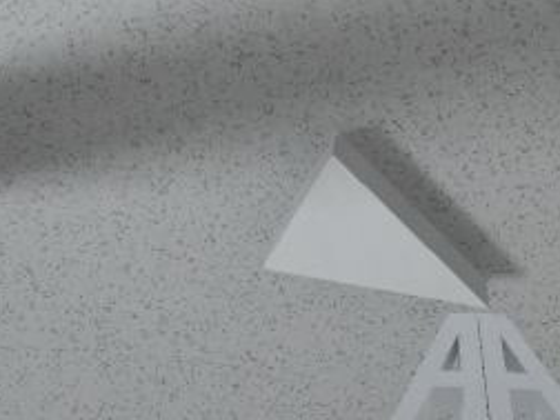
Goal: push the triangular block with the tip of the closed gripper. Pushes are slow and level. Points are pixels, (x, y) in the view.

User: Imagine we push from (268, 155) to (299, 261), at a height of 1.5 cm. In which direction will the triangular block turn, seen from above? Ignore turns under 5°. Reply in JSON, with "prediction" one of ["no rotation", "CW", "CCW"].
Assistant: {"prediction": "CCW"}
